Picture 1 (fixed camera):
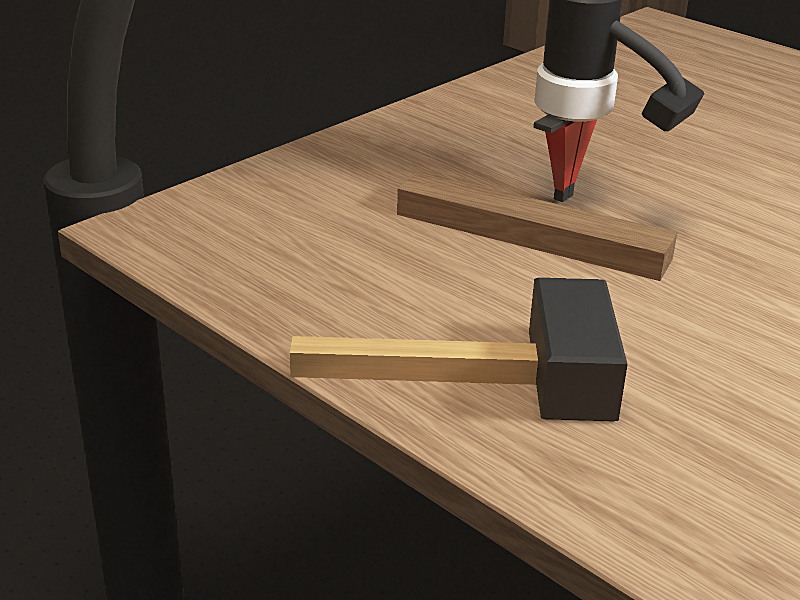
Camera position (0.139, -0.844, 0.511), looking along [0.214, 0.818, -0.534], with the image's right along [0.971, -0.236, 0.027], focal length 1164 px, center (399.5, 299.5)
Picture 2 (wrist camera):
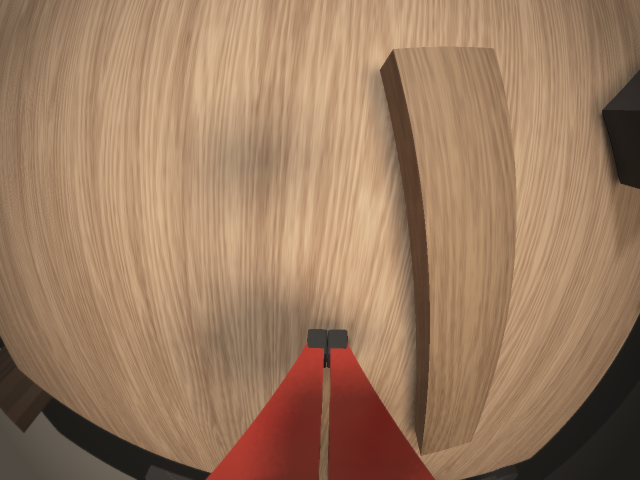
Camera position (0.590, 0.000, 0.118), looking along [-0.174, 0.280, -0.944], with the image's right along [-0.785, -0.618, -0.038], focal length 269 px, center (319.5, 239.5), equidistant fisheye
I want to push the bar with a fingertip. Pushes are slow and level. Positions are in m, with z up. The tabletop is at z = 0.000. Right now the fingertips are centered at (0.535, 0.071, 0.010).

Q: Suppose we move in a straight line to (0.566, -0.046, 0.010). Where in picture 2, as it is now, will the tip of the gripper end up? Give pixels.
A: (445, 104)

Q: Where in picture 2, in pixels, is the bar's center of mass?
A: (459, 322)

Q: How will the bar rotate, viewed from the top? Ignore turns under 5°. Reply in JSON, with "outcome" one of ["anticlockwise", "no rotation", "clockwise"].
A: {"outcome": "clockwise"}

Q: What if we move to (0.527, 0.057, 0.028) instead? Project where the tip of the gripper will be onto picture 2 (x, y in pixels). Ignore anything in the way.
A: (361, 352)
